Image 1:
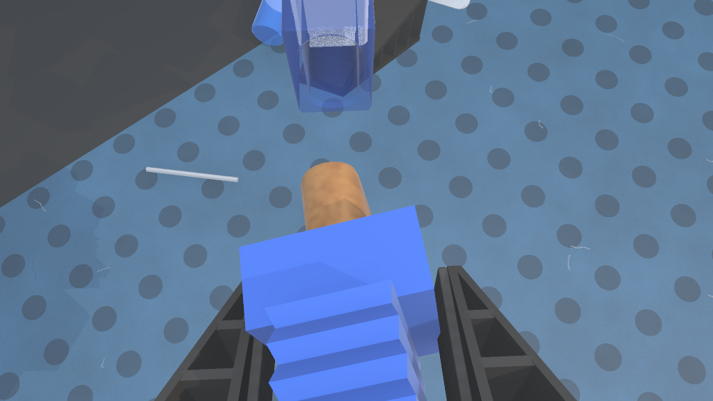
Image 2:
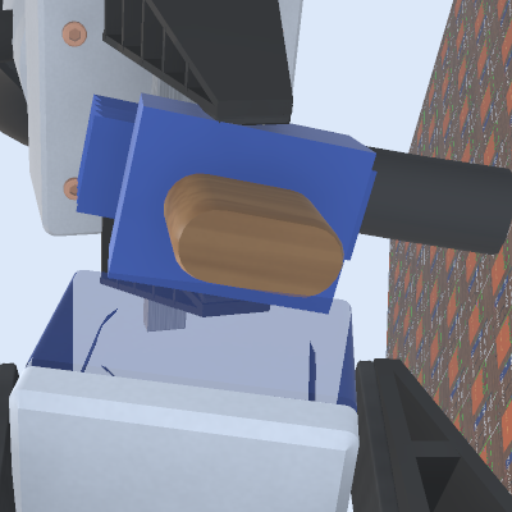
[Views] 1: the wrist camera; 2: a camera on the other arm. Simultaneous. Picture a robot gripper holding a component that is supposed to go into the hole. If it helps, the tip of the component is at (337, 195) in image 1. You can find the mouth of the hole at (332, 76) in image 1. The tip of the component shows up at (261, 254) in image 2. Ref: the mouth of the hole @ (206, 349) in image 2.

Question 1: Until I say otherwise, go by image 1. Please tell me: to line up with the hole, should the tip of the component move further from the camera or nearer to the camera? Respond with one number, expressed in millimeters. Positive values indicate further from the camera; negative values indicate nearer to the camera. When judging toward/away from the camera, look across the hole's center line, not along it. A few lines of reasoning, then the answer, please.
Image 1: tip at (337, 195), hole at (332, 76)
Image 2: tip at (261, 254), hole at (206, 349)
Let g be the gap along the axis, d the offset away from image 1's camera, and s the offset to the right in image 1
s ≈ 0.3 mm
In image 1 it looks 24.5 mm out along the axis: 0.83 g + 0.55 d = 24.5
In image 2 it looks 4.9 mm across the axis (right is positive): 0.99 d + 0.14 s = 4.9
Solving: g = 26.3 mm, d = 4.9 mm
Answer: -4.9
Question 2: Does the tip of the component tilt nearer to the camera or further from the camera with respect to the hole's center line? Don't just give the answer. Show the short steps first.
If it were straight, the component would be seen about 70° from end-on
It's seen about 57° from end-on
Its back end leans 70 - 57 = 13° nearer to the camera, so its tip points further from the camera
Answer: further
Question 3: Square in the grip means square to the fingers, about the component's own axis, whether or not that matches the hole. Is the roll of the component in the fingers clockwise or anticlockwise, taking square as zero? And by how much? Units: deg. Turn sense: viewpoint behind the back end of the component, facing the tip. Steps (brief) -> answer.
Across its tip, its midline runs from (311, 201) to (362, 189)
Square in the fingers, that would run from (311, 199) to (362, 191)
So it's rolled about 10° anticlockwise
Answer: anticlockwise, 10°
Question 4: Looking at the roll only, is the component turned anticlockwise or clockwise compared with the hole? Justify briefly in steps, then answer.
Across its tip, its midline runs from (311, 201) to (362, 189)
Matched to the hole, that would run from (311, 199) to (362, 191)
So it's rolled about 9° anticlockwise
Answer: anticlockwise
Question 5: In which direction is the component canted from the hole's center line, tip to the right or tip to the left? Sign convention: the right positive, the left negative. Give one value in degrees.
-6
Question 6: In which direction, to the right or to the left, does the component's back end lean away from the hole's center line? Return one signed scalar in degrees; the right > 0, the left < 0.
6
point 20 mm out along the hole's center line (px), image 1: (334, 159)
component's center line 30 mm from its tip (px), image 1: (360, 334)
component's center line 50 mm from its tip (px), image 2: (214, 164)
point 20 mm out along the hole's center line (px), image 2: (223, 270)
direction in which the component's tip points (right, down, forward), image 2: [0.11, 0.34, -0.93]
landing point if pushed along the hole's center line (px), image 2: (247, 355)
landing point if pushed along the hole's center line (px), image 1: (333, 88)
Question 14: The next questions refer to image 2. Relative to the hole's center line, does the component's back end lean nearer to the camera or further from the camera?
further
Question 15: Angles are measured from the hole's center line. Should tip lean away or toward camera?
away
